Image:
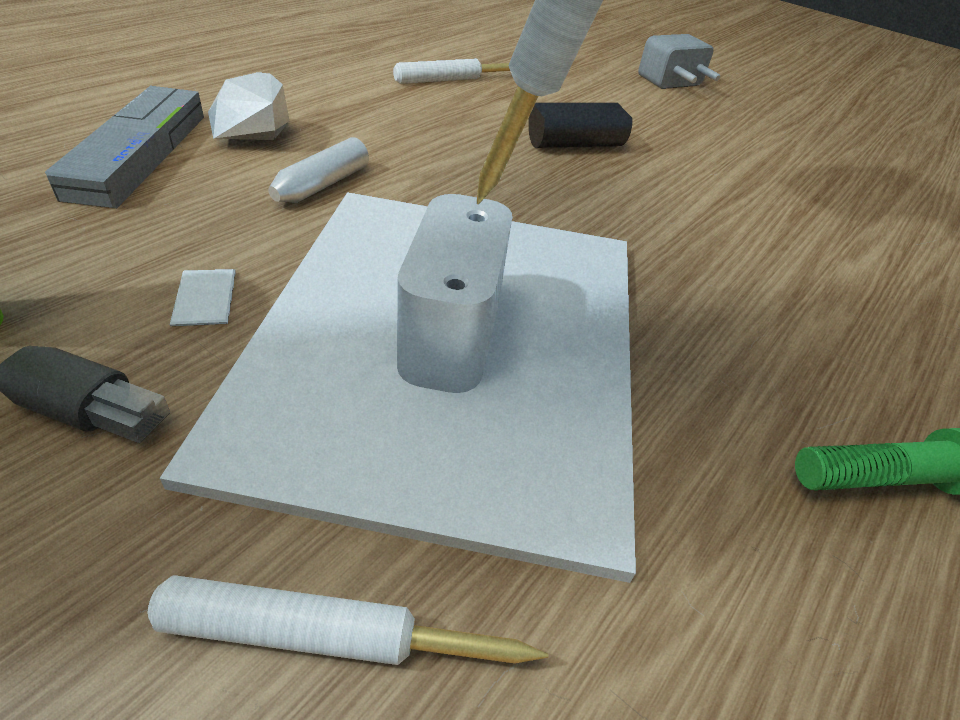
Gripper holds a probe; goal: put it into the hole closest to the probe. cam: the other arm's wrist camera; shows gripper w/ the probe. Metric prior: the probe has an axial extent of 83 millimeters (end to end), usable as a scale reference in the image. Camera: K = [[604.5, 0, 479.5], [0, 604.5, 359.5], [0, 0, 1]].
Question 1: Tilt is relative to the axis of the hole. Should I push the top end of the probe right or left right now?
Left

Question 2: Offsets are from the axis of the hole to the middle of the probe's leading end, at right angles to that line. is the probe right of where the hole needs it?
yes

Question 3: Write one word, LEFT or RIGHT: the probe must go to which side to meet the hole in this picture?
LEFT

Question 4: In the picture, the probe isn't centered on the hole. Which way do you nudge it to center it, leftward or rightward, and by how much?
Leftward, 3.3 mm

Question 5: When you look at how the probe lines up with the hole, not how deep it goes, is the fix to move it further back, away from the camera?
Yes

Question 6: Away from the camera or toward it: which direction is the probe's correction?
Away from the camera.

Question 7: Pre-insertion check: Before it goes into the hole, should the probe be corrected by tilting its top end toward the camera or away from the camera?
Its top end should be tilted 2° away from the camera.
